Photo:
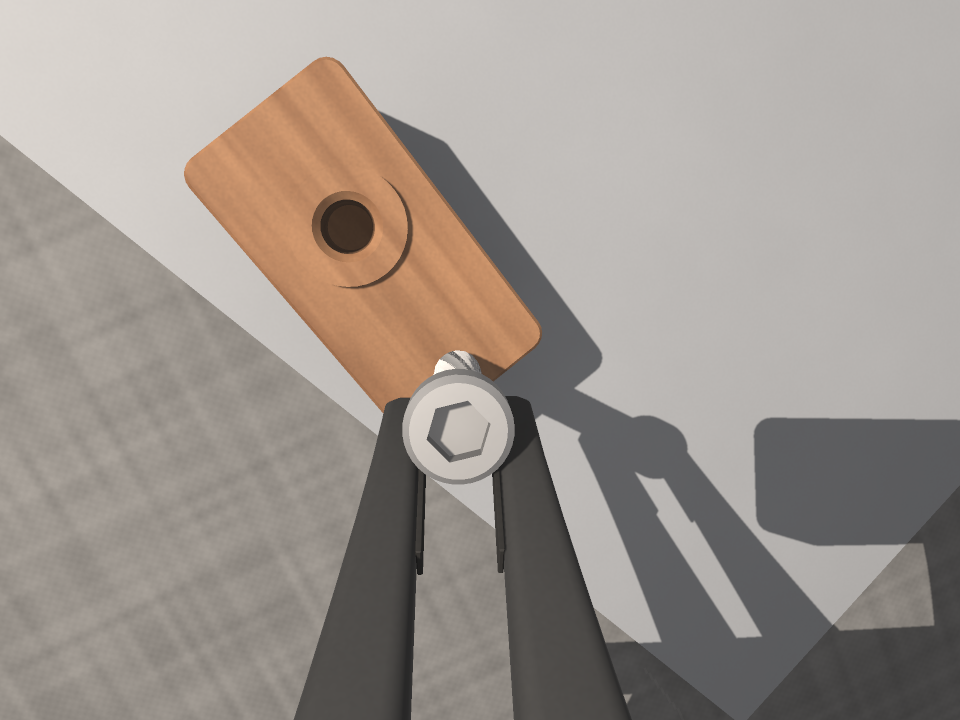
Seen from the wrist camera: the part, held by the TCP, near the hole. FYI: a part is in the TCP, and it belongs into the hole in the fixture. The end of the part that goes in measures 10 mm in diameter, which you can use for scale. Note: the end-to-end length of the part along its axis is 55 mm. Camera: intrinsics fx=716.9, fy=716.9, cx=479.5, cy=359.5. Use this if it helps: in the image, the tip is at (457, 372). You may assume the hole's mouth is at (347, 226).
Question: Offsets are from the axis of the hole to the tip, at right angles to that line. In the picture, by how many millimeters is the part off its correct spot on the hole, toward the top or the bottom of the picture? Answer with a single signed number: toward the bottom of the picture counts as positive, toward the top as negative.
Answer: +30.4 mm

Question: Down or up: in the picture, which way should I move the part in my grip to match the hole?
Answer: up
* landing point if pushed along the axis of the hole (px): (457, 372)
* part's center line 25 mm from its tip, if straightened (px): (476, 399)

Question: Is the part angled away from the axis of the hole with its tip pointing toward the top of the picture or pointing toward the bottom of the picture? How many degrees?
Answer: down, 3°

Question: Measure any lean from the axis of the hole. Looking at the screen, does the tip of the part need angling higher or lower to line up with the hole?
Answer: Higher
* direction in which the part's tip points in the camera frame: [-0.03, -0.13, 0.99]

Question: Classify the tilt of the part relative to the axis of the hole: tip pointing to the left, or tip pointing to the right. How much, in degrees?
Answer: right, 7°

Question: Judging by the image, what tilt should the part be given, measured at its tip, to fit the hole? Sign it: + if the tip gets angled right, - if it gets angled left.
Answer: -7°
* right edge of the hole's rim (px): (375, 226)
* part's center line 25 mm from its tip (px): (458, 393)
